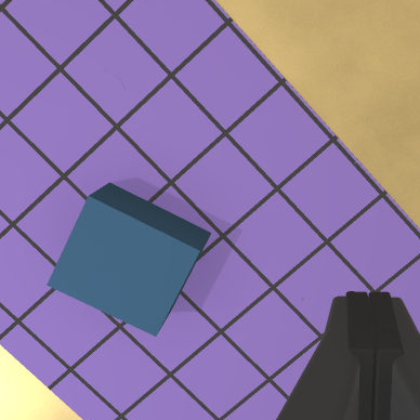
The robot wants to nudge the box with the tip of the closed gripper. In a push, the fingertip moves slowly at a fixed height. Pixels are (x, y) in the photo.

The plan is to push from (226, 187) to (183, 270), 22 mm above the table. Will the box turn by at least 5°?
Yes
